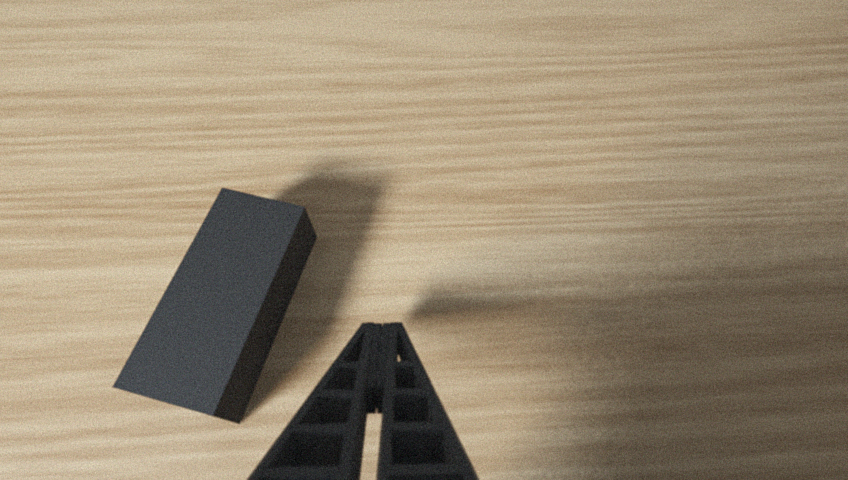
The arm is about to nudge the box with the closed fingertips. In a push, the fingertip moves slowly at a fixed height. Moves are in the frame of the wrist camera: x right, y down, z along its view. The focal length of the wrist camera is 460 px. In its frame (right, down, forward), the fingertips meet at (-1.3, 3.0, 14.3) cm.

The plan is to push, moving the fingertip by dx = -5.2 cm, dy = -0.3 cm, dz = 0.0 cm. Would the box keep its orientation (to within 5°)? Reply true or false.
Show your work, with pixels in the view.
The push goes from (382, 334) to (218, 326).
In the view, it goes mostly left.
The center of mass is at (230, 300).
The push's line passes below the center of mass.
Pushing left, below the center of mass, turns it clockwise.
Answer: false

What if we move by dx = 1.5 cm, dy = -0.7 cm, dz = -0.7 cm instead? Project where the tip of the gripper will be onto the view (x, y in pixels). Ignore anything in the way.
(430, 315)

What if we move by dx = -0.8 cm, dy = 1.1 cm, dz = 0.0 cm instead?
(355, 369)
